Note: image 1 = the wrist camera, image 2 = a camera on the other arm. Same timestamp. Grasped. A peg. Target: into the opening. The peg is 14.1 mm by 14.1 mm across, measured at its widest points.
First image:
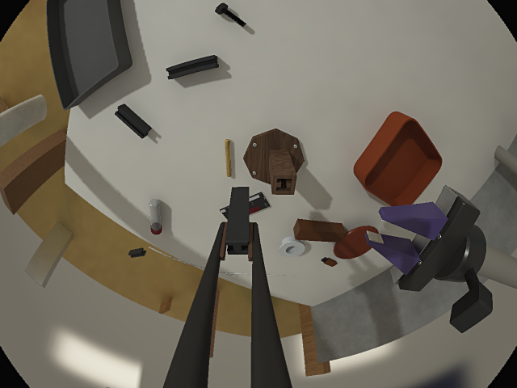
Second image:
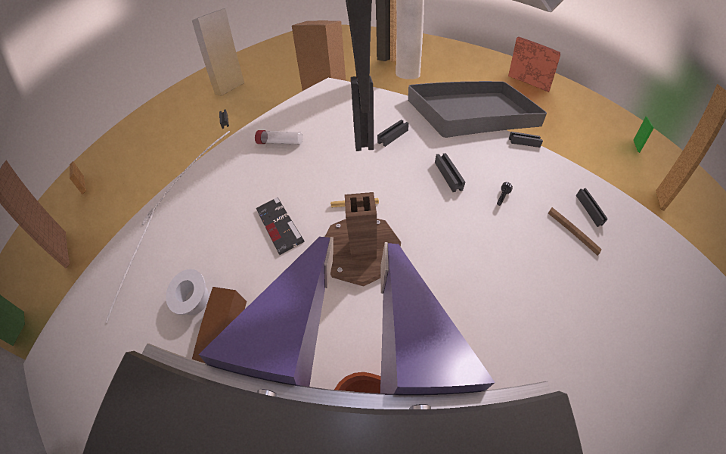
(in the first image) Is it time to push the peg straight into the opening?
Not yet. Shift the peg 39.4 mm right and 10.5 mm farther from the camera. Then guide it straight in.
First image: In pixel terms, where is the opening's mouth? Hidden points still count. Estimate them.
(284, 185)
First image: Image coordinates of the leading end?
(240, 193)
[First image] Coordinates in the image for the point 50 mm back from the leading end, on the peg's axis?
(238, 239)
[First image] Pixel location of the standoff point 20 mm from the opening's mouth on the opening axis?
(286, 197)
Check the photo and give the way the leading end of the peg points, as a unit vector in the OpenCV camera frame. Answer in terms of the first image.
[-0.04, -0.59, 0.81]
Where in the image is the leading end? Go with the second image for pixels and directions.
(364, 145)
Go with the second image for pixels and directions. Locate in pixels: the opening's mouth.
(360, 203)
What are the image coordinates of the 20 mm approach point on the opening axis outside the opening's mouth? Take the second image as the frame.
(358, 184)
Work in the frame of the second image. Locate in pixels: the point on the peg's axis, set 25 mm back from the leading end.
(363, 119)
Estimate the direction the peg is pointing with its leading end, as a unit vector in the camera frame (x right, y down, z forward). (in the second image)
[0.03, 0.58, 0.81]
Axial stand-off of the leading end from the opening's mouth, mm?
24.0 mm
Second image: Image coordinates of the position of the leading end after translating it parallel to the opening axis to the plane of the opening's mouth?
(365, 168)
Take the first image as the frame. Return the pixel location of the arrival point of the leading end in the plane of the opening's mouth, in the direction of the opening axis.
(242, 178)
